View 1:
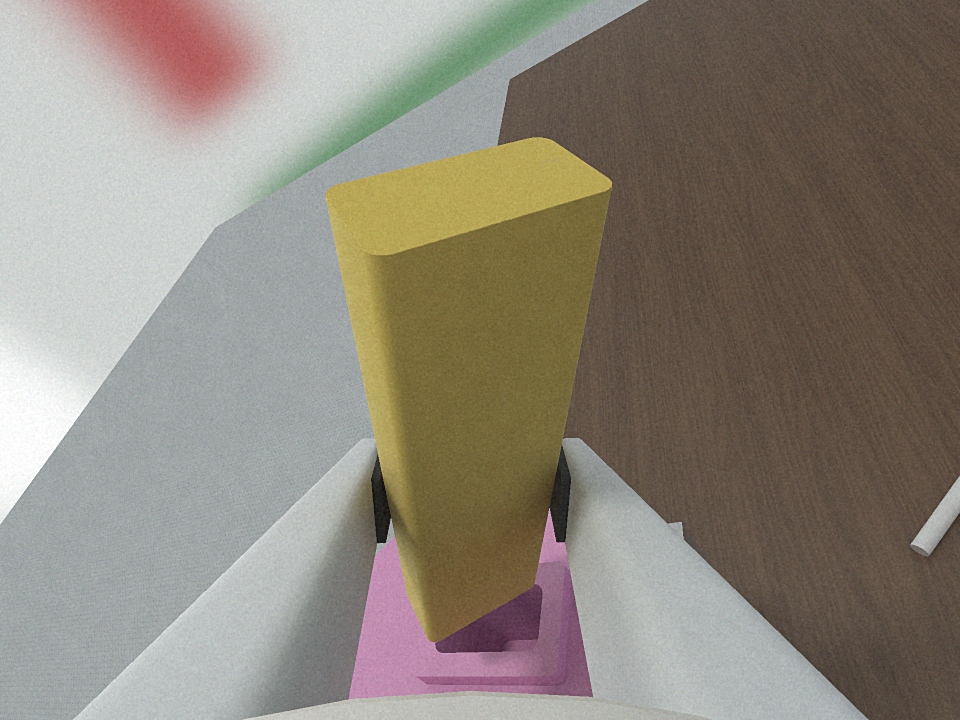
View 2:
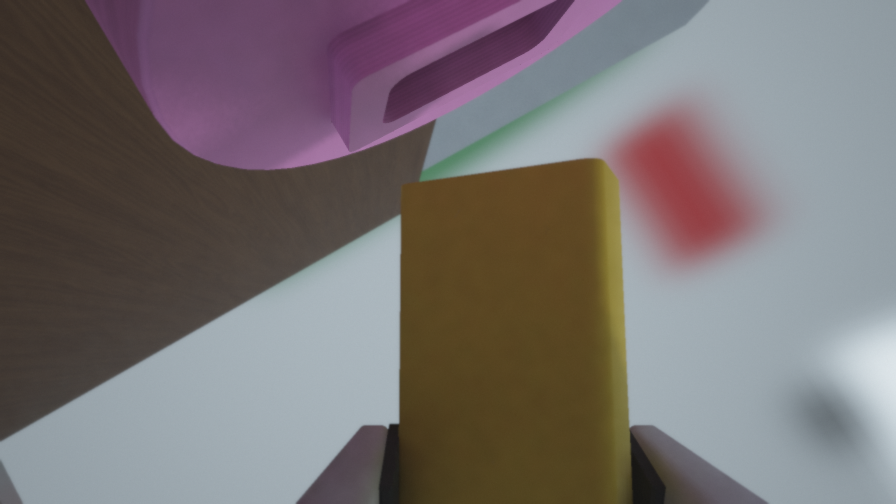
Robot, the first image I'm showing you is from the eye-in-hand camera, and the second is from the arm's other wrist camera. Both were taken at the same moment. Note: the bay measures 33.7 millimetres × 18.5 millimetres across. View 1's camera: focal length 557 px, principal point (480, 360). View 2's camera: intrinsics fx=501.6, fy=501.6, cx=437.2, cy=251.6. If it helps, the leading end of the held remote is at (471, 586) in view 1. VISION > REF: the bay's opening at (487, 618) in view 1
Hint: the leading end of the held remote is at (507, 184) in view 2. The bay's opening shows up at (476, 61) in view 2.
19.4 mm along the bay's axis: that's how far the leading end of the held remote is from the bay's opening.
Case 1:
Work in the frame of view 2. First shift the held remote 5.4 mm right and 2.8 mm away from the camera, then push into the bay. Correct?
No. Swing the held remote's tail end 28 degrees right and 16 degrees away from the camera, pivoting on its tip. Twist it 39 degrees clockwise, as seen from its tail end. Then make that move, and push it straight in.

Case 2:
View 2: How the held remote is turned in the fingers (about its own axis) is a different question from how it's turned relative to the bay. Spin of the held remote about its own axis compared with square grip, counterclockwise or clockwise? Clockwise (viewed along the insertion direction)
counterclockwise

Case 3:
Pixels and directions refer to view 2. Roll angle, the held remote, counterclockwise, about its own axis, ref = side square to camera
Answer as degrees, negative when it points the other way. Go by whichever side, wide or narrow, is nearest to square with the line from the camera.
21
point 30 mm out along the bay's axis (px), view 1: (430, 567)
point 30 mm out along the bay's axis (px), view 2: (571, 223)
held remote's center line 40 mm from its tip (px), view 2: (511, 448)
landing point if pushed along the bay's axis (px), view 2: (445, 76)
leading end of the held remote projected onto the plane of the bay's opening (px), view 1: (506, 618)
